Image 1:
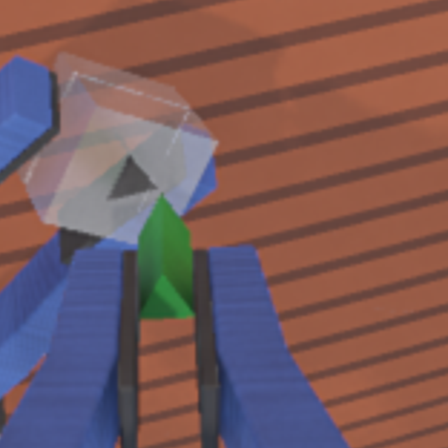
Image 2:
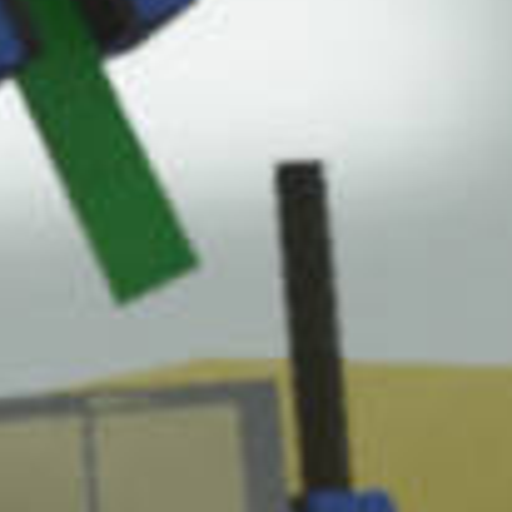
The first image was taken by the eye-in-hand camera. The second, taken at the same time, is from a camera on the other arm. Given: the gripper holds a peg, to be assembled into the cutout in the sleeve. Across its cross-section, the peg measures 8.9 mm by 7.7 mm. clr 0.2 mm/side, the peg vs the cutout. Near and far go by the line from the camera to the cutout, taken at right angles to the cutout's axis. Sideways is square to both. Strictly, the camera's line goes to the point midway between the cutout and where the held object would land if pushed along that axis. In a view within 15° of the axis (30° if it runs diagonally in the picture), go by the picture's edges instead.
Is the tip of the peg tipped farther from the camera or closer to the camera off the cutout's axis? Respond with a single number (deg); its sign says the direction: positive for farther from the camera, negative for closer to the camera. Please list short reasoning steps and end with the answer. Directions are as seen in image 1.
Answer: Tip at (163, 220)
20 mm back along its center line: (164, 275)
If it were straight, that would be at (207, 285)
The difference has a component of 26.6 px closer to the camera
At about 4.86 px/mm, that's 26.6 / 4.86 = 5.5 mm
Its rear end leans asin(5.5 / 20) = 16° that way, so its tip points farther from the camera
So: 16

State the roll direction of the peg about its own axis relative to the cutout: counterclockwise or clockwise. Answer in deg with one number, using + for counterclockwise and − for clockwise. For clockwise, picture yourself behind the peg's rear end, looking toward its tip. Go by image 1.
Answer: -1

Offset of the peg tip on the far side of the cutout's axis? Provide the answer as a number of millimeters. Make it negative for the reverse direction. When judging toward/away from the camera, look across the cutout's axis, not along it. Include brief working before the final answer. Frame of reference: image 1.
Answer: Image 1: tip at (163, 220), cutout at (131, 181)
Image 2: tip at (149, 291), cutout at (116, 401)
Let g be the gap along the axis, d the offset away from image 1's camera, and s the offset to the right in image 1
s ≈ 0.9 mm
In image 1 it looks 8.4 mm out along the axis: 0.58 g + 0.81 d = 8.4
In image 2 it looks 9.3 mm out along the axis: 1.0 g + 0.04 d - 0.08 s = 9.3
Solving: g = 9.2 mm, d = 3.8 mm
So: 3.8

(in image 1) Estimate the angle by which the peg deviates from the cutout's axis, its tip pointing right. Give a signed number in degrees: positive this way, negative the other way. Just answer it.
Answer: 13

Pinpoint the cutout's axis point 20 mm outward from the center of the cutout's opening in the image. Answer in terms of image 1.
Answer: (171, 242)

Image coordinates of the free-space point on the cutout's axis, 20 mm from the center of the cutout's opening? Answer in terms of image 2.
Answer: (98, 176)

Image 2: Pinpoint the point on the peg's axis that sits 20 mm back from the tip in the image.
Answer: (52, 86)

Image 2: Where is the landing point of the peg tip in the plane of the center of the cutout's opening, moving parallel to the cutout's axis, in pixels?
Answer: (158, 397)

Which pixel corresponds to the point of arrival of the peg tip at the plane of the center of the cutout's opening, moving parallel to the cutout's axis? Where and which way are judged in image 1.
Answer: (145, 192)
